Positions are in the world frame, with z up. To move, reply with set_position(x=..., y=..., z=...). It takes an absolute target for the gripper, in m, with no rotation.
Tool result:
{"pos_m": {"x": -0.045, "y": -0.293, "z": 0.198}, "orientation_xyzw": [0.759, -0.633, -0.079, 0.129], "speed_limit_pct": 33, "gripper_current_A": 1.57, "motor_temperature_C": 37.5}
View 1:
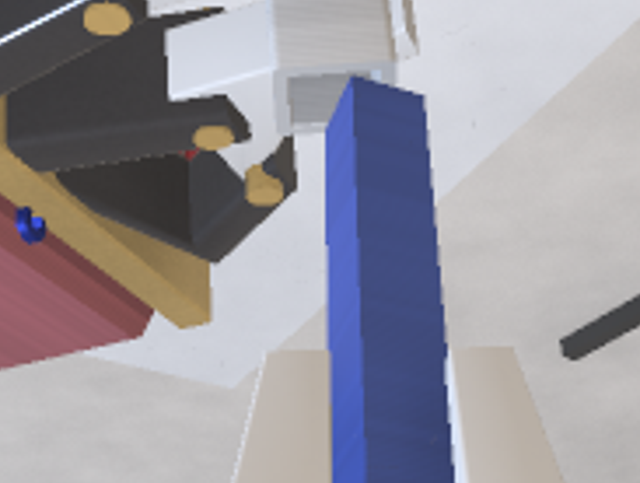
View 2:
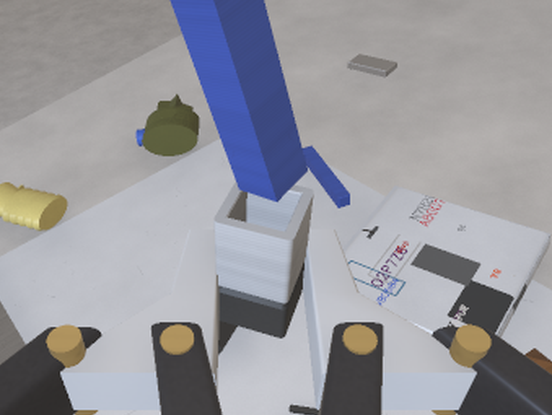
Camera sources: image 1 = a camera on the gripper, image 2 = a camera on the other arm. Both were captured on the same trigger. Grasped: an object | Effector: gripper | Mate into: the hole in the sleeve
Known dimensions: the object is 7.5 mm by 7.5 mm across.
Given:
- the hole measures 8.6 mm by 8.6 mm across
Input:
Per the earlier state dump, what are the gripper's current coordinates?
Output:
{"x": -0.045, "y": -0.293, "z": 0.198}
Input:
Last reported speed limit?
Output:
33%
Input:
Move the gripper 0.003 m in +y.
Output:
set_position(x=-0.045, y=-0.290, z=0.198)
